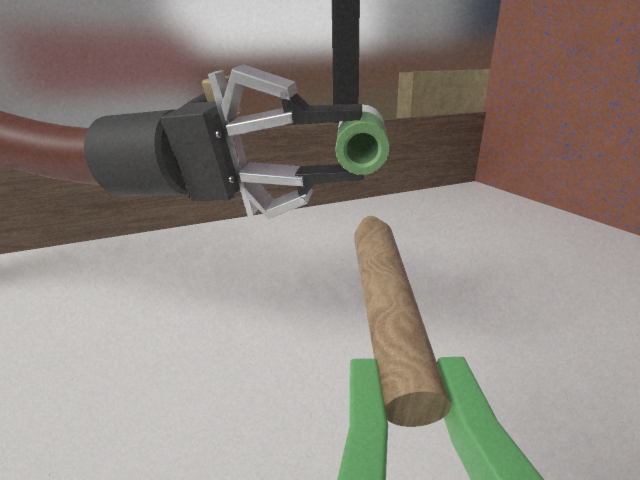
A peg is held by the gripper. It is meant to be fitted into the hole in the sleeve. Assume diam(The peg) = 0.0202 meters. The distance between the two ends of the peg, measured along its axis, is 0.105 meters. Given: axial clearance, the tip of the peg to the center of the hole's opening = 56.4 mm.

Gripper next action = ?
Tilt the peg's tail end 6° left, pivoting on its tip. Move the peg 1.7 mm left and 22.9 mm toward the camera. Then guide it straight in.
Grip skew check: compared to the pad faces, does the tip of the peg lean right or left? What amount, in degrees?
0°
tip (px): (370, 224)
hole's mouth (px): (362, 149)
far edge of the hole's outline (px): (363, 164)
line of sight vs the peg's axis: 34°
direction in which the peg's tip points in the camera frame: [-0.01, -0.58, 0.82]
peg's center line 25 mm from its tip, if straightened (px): (371, 250)
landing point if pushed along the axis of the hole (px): (367, 181)
